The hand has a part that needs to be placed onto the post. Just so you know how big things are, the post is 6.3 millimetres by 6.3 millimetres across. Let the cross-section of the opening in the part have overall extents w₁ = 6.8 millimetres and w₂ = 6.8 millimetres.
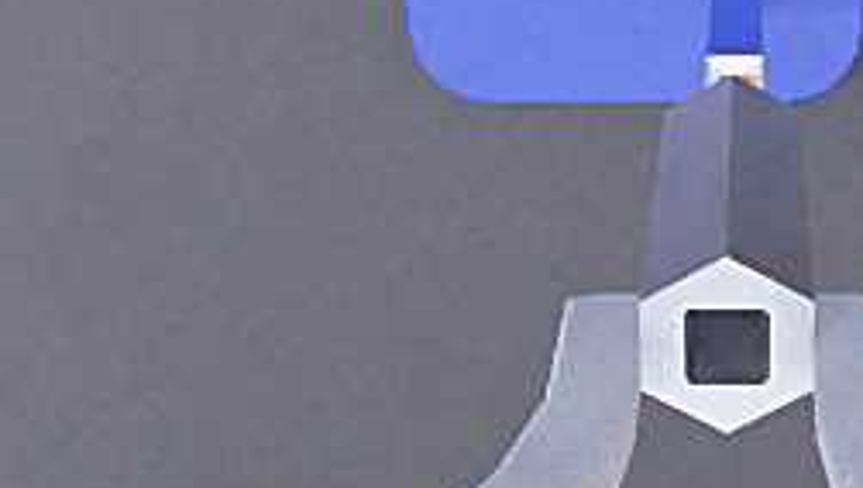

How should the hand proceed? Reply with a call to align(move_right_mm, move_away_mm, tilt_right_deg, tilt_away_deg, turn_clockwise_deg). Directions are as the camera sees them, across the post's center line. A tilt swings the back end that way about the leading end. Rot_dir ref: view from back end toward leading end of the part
align(0.0, 0.0, 0, 0, 0)
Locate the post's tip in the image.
(734, 88)
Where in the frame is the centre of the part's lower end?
(732, 146)
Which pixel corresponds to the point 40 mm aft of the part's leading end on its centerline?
(727, 326)
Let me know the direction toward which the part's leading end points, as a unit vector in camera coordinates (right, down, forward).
[-0.01, -0.45, 0.89]
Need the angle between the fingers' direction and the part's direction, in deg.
0°
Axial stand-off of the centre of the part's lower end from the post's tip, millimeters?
18 mm
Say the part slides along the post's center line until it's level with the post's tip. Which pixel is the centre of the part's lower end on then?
(734, 88)
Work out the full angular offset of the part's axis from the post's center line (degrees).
0°
